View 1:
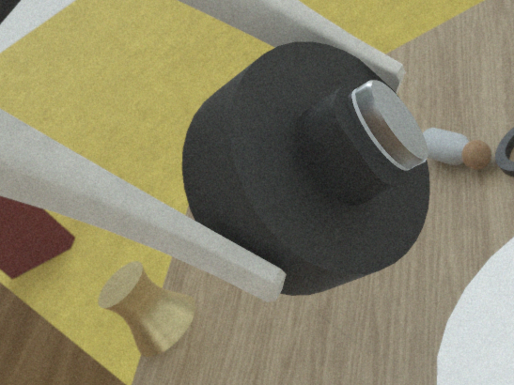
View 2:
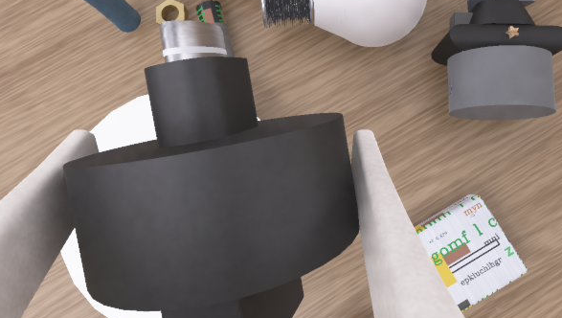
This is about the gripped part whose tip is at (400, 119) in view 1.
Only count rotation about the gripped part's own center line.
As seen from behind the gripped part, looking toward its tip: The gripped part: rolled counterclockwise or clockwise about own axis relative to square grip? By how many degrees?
Counterclockwise, 18 degrees

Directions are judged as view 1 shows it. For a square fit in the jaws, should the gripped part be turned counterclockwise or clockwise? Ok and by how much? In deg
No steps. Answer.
Counterclockwise, 18 degrees
